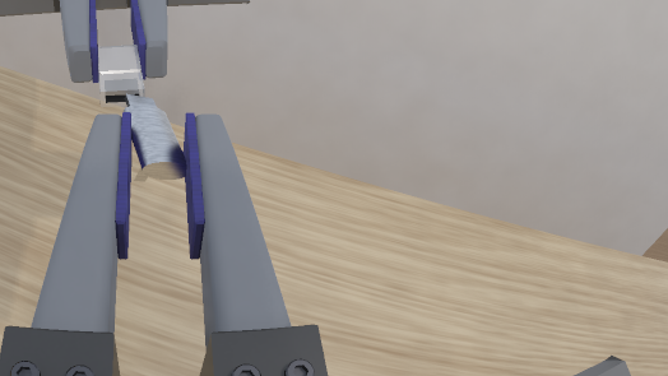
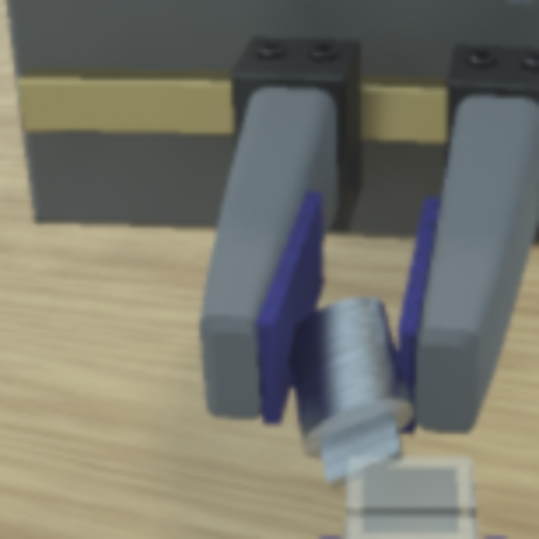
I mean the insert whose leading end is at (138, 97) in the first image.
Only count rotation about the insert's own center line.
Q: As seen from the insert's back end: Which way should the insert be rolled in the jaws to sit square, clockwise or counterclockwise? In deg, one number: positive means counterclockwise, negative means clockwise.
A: 22
